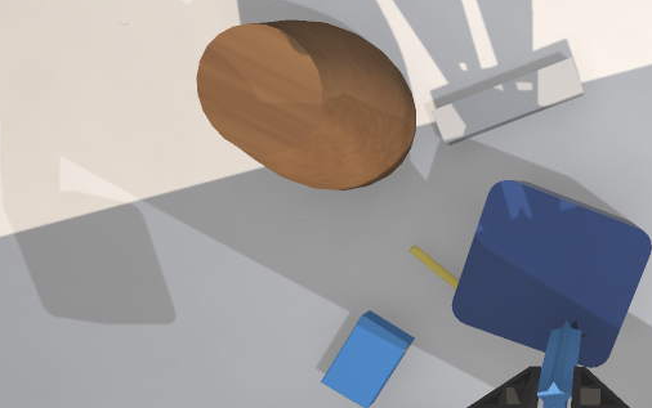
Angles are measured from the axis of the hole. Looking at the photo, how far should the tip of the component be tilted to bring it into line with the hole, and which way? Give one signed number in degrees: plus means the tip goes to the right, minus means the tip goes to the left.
-3°
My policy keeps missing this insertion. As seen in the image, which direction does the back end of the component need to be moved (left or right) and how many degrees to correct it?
Right, 3 degrees
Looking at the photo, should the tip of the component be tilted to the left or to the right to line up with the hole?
To the left.
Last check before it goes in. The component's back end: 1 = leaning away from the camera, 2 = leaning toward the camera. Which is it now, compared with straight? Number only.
1
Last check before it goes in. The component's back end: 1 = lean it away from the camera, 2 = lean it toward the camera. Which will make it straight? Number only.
2
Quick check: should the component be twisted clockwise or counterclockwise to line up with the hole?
clockwise
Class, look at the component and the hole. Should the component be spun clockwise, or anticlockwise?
clockwise
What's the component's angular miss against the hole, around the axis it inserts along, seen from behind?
20 degrees counterclockwise
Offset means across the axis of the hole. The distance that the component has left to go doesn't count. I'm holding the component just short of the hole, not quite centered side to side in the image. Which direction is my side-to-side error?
Leftward.
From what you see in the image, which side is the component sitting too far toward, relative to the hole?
The left
